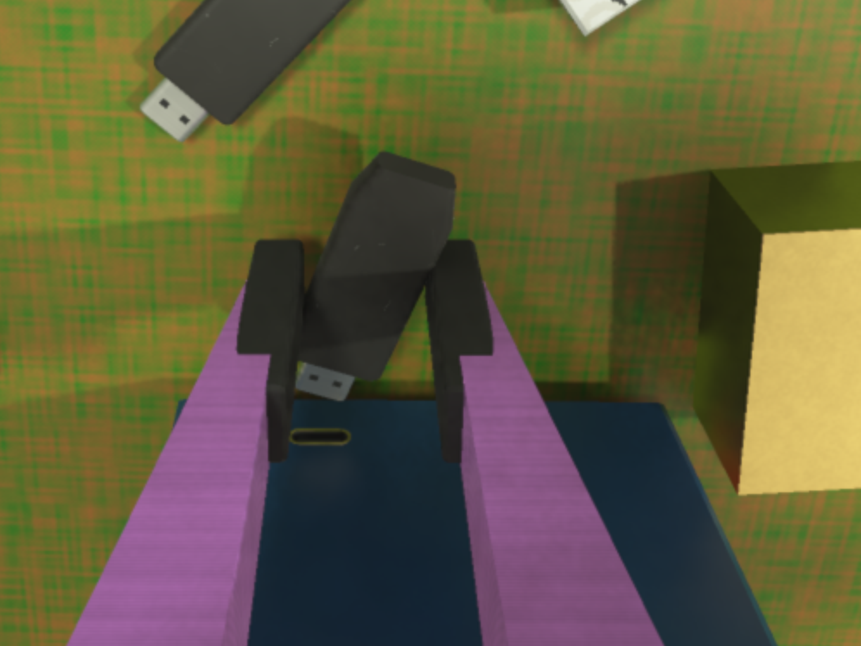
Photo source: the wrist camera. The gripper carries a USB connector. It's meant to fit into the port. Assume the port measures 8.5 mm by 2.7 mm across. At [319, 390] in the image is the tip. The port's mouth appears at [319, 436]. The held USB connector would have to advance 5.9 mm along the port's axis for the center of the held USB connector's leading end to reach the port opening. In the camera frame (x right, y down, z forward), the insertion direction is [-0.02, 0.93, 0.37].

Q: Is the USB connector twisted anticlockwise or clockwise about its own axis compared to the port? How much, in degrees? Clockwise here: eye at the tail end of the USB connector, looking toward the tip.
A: 1 degree clockwise
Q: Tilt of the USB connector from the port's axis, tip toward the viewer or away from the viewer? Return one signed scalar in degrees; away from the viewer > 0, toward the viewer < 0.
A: 9
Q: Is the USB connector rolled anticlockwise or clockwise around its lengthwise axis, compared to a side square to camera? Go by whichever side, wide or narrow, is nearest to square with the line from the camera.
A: Anticlockwise
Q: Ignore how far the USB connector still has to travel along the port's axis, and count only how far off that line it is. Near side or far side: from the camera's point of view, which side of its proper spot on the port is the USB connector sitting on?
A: Far side
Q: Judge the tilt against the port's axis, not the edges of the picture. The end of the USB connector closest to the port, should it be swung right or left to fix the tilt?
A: It should be swung right.
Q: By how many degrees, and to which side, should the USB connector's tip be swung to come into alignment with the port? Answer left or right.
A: 18 degrees, right
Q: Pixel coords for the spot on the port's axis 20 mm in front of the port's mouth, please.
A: [320, 321]
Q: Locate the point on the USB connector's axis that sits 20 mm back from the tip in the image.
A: [362, 292]
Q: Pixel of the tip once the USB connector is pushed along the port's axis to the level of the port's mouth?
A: [318, 422]
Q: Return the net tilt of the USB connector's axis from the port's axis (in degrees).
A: 20
